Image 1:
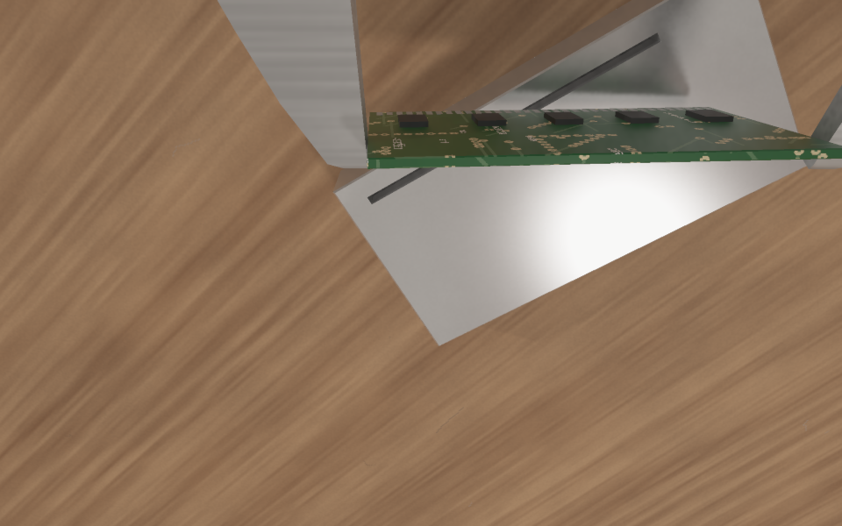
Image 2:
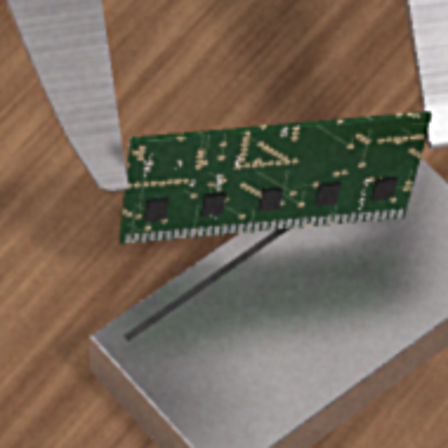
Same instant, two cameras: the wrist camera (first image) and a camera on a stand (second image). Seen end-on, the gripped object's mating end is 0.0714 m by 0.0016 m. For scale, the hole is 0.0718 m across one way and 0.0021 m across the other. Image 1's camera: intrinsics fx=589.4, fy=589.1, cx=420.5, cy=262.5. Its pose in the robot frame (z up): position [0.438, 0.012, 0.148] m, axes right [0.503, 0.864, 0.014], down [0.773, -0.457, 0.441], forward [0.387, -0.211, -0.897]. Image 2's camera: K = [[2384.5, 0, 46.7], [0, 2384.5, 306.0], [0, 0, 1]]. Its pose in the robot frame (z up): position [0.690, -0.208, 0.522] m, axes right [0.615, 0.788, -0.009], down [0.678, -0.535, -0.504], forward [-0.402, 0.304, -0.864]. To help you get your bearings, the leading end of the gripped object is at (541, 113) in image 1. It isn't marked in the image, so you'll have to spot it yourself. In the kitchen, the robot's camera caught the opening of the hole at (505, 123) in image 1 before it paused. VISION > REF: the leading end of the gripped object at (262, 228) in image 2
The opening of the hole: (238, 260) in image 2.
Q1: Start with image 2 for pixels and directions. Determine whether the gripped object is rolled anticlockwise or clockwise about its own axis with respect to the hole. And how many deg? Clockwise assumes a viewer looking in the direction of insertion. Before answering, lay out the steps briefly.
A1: Across its leading end, its midline runs from (124, 241) to (397, 216)
Matched to the hole, that would run from (154, 297) to (364, 162)
So it's rolled about 30° clockwise
So: clockwise, 30 degrees
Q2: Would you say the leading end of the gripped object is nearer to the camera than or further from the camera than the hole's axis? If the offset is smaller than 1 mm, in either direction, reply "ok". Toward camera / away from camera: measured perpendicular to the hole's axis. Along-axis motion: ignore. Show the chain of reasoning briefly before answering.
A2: Image 2: leading end at (262, 228), hole at (238, 260)
Image 1: leading end at (541, 113), hole at (505, 123)
Let g be the gap along the axis, d the offset away from image 2's camera, and s the offset to the right in image 2
s ≈ 4.8 mm
In image 2 it looks 8.4 mm out along the axis: 0.52 g + 0.85 d - 0.01 s = 8.4
In image 1 it looks 2.3 mm out along the axis: 0.27 g - 0.61 d + 0.75 s = 2.3
Solving: g = 7.4 mm, d = 5.4 mm
So: further
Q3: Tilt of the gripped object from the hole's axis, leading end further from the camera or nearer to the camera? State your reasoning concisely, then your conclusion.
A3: Leading end at (262, 228)
30 mm back along its center line: (276, 154)
If it were straight, that would be at (270, 160)
The difference has a component of 6.9 px further from the camera
At about 3.53 px/mm, that's 6.9 / 3.53 = 2.0 mm
Its rear end leans asin(2.0 / 30) = 4° that way, so its leading end points nearer to the camera
So: nearer
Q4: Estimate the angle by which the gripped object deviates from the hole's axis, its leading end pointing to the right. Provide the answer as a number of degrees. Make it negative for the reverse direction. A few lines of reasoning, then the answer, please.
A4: Leading end at (262, 228)
30 mm back along its center line: (276, 154)
If it were straight, that would be at (270, 160)
The difference has a component of 5.1 px to the right
At about 4.27 px/mm, that's 5.1 / 4.27 = 1.2 mm
Its rear end leans asin(1.2 / 30) = 2° that way, so its leading end points to the left
So: -2
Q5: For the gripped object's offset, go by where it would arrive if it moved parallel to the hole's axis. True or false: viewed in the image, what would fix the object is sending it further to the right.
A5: False
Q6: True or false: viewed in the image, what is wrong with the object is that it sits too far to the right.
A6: True
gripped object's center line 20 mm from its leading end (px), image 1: (570, 131)
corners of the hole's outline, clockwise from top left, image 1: (370, 195), (652, 35), (656, 44), (375, 202)
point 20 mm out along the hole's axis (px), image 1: (520, 147)
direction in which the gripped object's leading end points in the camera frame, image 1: [-0.07, -0.39, 0.92]
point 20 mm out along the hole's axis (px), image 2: (243, 217)
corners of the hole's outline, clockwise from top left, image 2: (126, 333), (341, 184), (346, 189), (131, 339)
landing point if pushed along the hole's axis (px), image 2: (260, 244)
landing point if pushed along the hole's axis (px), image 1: (534, 106)
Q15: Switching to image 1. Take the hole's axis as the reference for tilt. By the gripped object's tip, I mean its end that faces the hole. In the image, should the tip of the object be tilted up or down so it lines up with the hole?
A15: up
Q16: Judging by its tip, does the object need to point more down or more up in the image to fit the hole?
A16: up
